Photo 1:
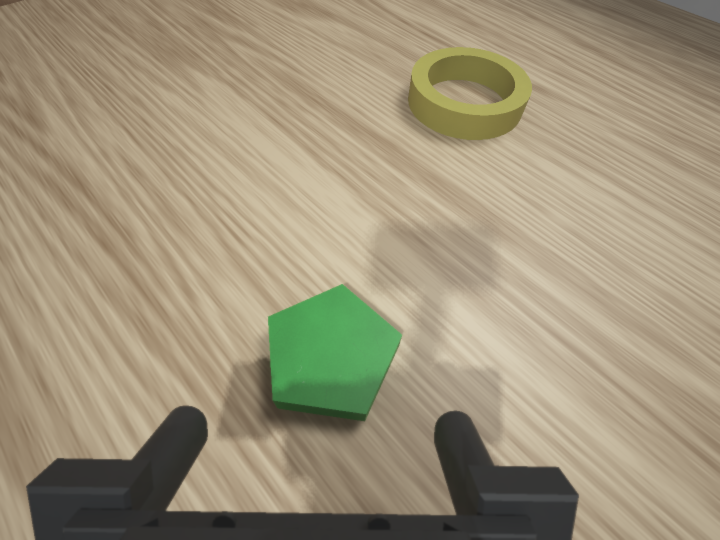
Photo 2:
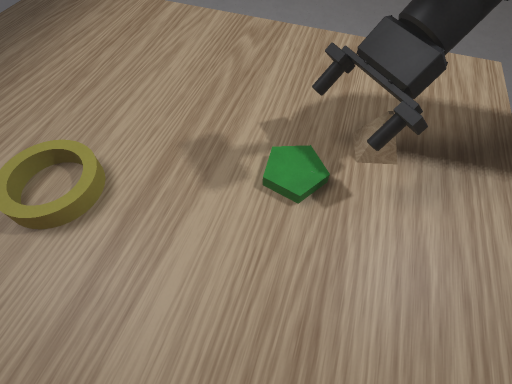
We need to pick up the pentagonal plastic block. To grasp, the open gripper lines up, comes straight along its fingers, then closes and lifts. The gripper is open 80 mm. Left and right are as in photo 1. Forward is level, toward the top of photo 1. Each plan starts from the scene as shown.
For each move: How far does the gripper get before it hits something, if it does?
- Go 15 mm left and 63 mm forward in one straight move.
All the way
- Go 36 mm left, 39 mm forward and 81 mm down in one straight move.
About 59 mm
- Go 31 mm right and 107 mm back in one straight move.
All the way
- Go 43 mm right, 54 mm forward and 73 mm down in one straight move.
About 64 mm
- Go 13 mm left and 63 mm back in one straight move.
All the way
